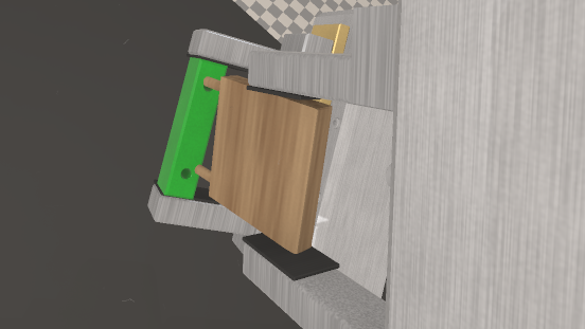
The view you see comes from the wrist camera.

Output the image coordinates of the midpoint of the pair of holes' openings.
[197, 130]
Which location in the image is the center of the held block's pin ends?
[201, 125]
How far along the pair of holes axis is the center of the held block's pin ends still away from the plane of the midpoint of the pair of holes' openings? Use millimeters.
3 mm
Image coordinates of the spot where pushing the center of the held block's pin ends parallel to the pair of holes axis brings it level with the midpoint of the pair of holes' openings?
[199, 124]
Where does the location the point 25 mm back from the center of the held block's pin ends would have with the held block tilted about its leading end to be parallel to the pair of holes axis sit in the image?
[222, 139]
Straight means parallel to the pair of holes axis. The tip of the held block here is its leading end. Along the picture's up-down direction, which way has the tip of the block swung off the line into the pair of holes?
Upward
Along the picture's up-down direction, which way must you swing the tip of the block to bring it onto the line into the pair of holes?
Downward
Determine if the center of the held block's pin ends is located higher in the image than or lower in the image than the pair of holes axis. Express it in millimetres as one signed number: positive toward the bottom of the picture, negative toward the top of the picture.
-2
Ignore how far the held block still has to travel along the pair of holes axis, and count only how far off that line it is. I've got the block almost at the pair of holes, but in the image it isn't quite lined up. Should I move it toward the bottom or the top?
bottom
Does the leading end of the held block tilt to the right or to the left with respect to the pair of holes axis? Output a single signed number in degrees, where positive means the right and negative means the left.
-21
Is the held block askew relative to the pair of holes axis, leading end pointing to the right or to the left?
Left
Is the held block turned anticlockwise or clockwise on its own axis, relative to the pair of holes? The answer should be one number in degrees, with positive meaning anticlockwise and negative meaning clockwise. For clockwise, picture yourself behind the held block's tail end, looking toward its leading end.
14
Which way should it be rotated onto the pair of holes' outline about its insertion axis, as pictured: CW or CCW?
CW
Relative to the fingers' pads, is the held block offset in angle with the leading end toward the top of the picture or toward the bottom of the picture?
Up
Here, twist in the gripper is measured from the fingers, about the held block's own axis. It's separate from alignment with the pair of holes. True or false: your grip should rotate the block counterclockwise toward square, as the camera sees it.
False
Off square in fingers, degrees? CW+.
-2°
